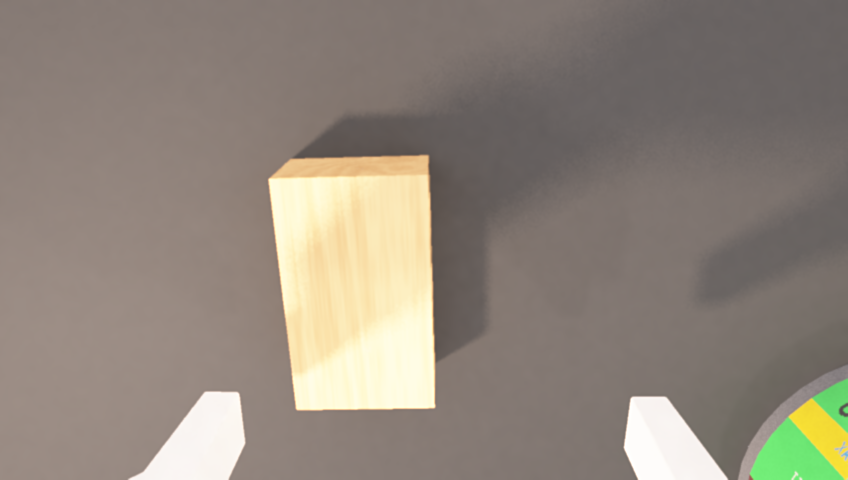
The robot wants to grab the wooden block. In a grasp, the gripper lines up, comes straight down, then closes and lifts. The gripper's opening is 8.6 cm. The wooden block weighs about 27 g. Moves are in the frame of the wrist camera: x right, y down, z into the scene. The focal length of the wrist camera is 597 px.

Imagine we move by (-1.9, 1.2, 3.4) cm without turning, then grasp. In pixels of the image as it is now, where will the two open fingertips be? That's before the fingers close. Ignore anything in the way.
(212, 426) and (518, 429)

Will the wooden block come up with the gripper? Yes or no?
No

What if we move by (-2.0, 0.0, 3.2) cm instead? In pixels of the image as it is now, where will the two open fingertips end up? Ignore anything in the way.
(205, 384) and (516, 387)

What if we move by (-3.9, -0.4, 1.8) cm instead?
(109, 381) and (446, 385)

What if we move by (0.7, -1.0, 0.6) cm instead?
(279, 367) and (648, 371)

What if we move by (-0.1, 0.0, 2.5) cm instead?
(268, 390) and (592, 394)
